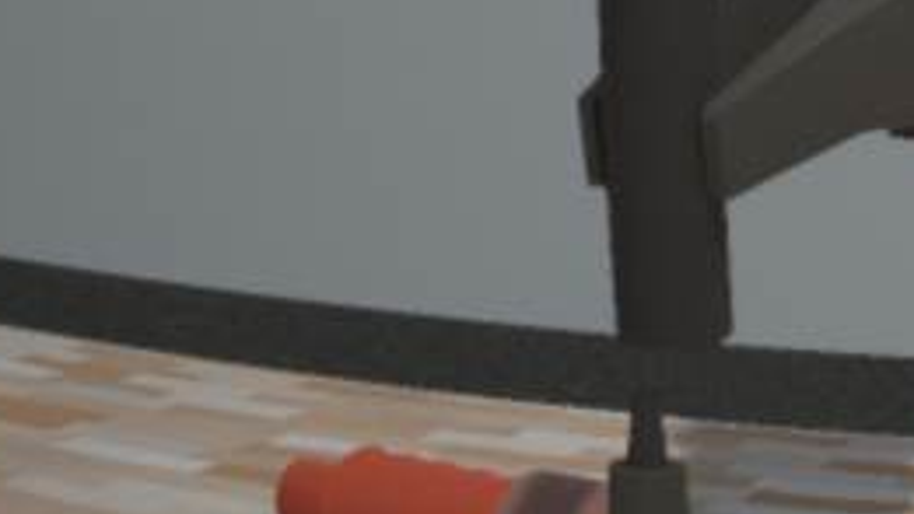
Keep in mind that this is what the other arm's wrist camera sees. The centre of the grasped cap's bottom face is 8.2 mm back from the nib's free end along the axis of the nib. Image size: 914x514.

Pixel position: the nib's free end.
[646, 393]
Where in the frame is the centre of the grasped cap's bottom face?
[675, 333]
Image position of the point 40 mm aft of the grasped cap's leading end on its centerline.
[660, 64]
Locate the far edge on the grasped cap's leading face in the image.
[674, 316]
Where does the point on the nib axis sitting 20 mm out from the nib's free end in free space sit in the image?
[645, 257]
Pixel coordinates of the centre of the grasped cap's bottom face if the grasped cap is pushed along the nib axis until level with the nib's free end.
[675, 387]
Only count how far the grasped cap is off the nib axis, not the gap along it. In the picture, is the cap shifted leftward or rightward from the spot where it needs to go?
It's shifted rightward.
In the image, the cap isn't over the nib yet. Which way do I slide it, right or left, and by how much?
Left, 4 mm
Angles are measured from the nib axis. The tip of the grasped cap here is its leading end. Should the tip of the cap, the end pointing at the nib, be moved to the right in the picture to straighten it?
No
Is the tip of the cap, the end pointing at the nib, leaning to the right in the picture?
Yes
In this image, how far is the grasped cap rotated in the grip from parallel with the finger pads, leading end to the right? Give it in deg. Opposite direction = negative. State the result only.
0
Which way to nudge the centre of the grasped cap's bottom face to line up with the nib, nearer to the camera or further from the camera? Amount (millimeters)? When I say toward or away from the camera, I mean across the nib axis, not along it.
Can't tell exactly from this view: somewhere between 8 mm nearer and 3 mm further. I'd look again from closer, or from another side.
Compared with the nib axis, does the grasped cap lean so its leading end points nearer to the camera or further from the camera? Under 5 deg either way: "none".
Further
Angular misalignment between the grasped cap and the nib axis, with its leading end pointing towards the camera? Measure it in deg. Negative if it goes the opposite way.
-7
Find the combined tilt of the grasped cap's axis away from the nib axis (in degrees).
8 deg
